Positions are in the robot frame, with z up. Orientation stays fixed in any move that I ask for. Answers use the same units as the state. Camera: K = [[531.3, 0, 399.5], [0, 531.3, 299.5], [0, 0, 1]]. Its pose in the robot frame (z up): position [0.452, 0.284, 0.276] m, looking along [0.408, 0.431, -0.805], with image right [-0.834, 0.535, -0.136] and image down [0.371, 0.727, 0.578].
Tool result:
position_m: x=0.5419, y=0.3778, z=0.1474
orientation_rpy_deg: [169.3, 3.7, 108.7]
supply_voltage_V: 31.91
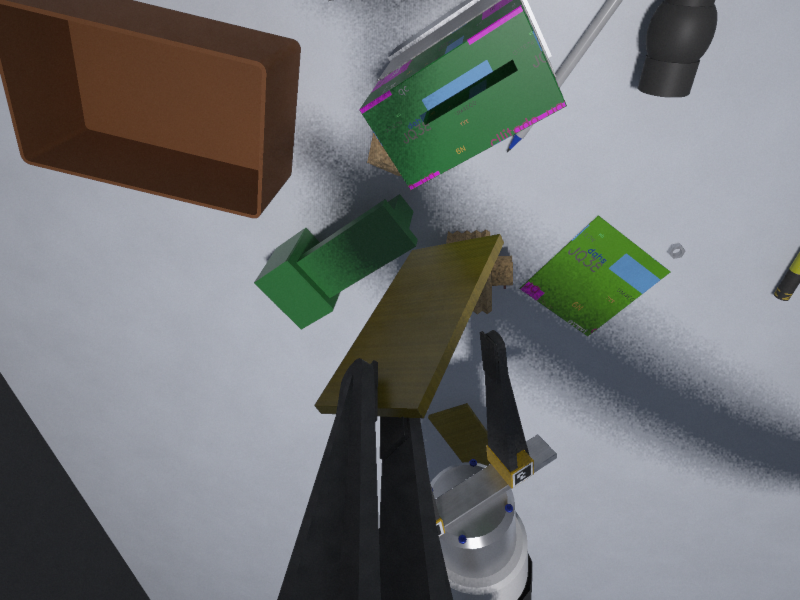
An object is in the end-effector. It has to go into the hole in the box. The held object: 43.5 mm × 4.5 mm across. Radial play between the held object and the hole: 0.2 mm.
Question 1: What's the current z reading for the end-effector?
0.1474 m
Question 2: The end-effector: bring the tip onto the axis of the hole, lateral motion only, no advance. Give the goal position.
x=0.5130, y=0.3322, z=0.1474
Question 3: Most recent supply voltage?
31.91 V
